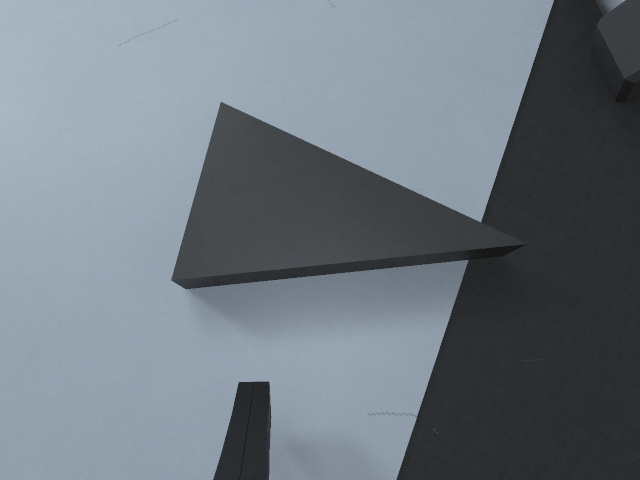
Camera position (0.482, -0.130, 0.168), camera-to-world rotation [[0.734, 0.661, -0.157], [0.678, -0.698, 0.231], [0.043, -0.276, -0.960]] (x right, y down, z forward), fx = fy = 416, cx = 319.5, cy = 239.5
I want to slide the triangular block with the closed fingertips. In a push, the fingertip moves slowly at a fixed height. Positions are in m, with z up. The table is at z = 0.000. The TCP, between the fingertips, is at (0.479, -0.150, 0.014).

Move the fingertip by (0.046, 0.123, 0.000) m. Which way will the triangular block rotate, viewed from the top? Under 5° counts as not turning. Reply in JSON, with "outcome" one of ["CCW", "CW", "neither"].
{"outcome": "neither"}

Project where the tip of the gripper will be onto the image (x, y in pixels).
(559, 236)

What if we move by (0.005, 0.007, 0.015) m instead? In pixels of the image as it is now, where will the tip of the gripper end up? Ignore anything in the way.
(277, 394)
